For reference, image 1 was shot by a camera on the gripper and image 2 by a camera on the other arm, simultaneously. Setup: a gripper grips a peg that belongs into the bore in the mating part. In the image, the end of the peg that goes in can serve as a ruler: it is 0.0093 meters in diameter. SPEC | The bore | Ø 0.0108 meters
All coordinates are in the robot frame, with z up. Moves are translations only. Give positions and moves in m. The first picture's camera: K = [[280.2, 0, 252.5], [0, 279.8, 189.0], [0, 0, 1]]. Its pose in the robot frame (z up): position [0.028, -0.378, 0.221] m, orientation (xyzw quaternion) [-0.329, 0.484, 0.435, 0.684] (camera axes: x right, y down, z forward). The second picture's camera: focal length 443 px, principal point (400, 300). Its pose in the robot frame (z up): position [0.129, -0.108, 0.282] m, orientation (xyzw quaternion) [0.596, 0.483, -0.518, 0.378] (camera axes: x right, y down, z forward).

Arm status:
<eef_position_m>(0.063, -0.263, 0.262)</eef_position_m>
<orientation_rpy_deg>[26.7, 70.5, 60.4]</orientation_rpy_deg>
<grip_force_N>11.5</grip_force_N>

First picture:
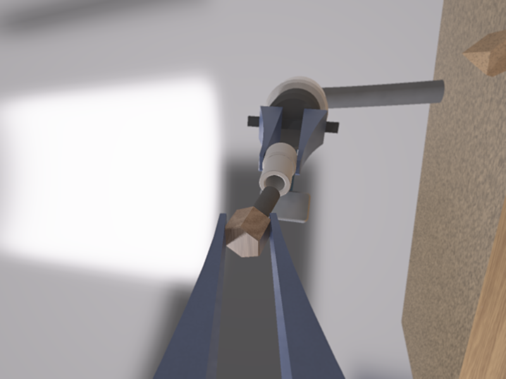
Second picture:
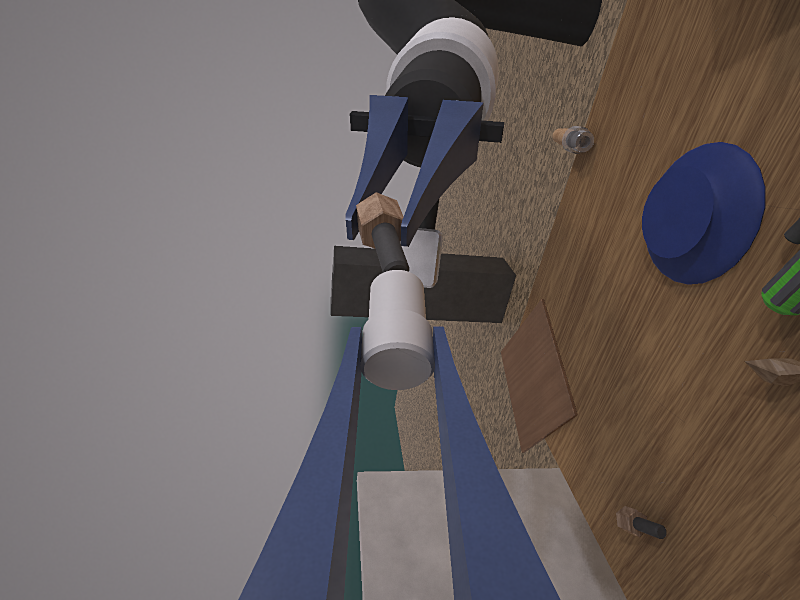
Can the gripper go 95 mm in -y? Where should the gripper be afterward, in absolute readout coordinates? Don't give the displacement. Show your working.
Now at (0.063, -0.263, 0.262)
Move by (0.000, -0.095, 0.000)
x: 0.063 + 0.000 = 0.063
y: -0.263 - 0.095 = -0.358
z: 0.262 + 0.000 = 0.262
Answer: (0.063, -0.358, 0.262)
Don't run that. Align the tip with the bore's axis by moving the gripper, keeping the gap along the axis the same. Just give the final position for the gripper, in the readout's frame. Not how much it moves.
(0.062, -0.261, 0.262)
